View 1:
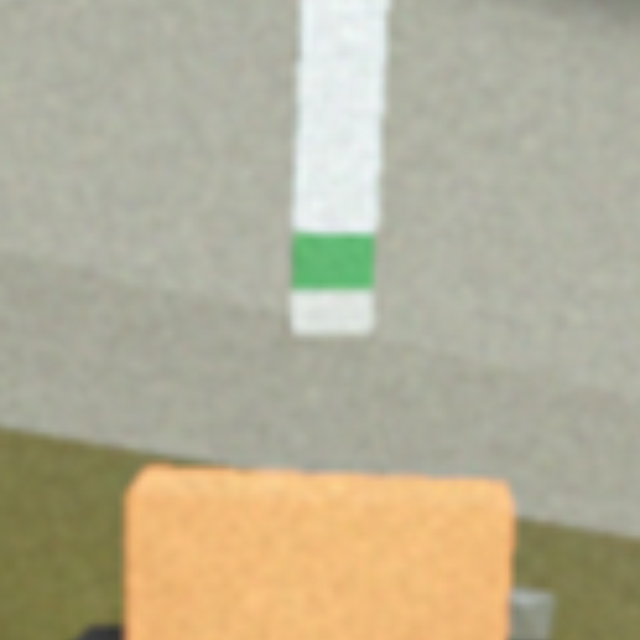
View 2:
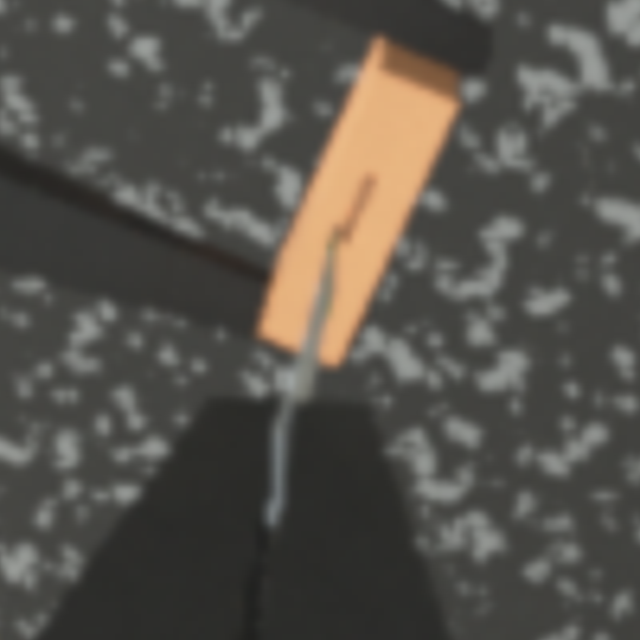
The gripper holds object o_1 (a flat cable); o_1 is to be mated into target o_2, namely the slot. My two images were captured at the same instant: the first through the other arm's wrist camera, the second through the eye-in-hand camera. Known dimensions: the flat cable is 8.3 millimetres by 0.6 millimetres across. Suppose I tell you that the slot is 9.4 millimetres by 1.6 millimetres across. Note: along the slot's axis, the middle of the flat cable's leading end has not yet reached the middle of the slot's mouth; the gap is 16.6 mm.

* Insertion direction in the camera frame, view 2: [0.03, -0.24, 0.97]

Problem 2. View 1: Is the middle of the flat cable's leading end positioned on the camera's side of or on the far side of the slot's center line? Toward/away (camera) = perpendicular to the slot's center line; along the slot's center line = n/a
Camera's side
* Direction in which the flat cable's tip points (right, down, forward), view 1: [-0.05, 0.97, 0.22]
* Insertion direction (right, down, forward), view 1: [-0.04, 0.98, 0.19]
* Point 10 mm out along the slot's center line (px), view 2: (356, 232)
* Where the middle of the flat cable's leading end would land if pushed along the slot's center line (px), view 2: (341, 217)
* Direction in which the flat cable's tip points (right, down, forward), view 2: [0.05, -0.24, 0.97]
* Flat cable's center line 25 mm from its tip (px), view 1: (341, 74)
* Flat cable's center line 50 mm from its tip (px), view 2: (288, 433)

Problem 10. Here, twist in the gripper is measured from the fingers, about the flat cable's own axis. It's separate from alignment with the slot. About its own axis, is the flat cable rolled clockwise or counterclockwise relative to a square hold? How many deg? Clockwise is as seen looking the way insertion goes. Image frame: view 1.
0.0°

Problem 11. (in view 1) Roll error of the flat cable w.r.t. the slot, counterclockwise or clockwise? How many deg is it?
Counterclockwise, 20.8°
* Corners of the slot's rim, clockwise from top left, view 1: (262, 483), (352, 487), (352, 491), (260, 487)
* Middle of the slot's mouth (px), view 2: (359, 208)
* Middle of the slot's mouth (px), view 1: (307, 487)
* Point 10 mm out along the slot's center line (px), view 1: (309, 392)

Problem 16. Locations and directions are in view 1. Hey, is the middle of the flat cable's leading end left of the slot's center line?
No

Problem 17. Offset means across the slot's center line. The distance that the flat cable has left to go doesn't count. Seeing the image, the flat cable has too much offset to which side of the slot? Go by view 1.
The right
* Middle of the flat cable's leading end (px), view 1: (330, 331)
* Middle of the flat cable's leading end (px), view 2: (334, 258)
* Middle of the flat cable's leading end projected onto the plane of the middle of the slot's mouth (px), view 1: (325, 491)

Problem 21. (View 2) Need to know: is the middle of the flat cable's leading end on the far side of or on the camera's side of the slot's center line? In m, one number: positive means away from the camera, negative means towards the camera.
+0.002

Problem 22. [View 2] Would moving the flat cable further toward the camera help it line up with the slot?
Yes
